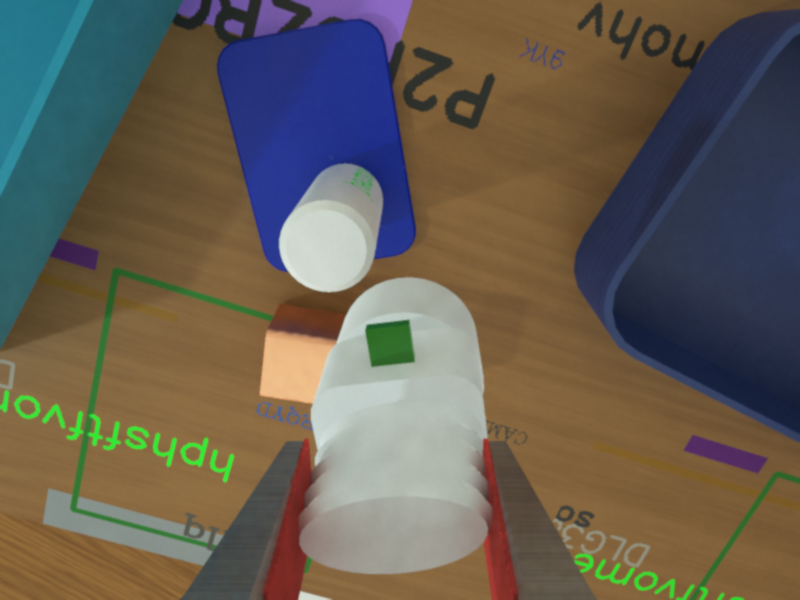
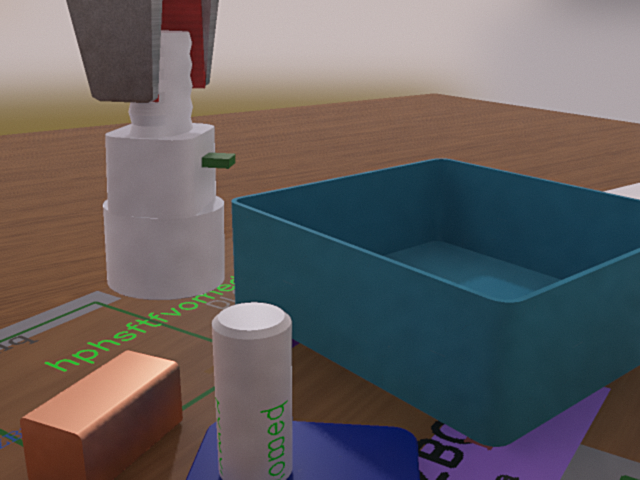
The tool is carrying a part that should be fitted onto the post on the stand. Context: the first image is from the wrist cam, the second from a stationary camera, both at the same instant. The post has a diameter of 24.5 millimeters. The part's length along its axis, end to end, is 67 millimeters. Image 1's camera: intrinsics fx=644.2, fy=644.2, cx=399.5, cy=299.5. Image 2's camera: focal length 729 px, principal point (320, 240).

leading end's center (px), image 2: (166, 279)
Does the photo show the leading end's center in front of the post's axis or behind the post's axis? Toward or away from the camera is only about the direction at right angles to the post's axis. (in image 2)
in front
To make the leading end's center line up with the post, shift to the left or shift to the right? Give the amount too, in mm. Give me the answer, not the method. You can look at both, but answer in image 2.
24 mm right
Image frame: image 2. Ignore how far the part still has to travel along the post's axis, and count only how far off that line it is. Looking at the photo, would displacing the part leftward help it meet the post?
No
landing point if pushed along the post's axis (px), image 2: (170, 338)
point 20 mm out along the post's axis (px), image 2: (249, 254)
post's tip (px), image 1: (326, 249)
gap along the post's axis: 18 mm
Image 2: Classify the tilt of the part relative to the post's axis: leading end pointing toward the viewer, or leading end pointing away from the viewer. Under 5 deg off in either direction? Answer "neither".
neither
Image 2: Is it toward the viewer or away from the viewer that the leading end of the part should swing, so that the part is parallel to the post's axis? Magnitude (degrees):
1 deg away
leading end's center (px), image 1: (408, 341)
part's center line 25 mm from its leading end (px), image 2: (164, 192)
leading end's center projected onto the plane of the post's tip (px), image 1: (409, 311)
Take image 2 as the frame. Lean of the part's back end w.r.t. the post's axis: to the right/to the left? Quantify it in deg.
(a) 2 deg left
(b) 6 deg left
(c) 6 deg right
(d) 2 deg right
d
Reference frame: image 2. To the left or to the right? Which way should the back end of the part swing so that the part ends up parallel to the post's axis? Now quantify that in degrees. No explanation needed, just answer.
2 deg left
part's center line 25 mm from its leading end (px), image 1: (404, 392)
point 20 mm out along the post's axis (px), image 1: (315, 275)
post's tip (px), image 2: (251, 315)
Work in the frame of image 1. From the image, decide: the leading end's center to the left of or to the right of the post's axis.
right
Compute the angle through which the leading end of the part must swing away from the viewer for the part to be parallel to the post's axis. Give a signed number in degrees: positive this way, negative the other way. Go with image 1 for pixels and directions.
-1
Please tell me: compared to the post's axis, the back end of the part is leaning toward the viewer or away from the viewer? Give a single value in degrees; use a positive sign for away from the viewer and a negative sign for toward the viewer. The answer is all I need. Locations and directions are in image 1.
-1
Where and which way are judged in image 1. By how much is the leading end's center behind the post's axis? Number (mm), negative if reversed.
13
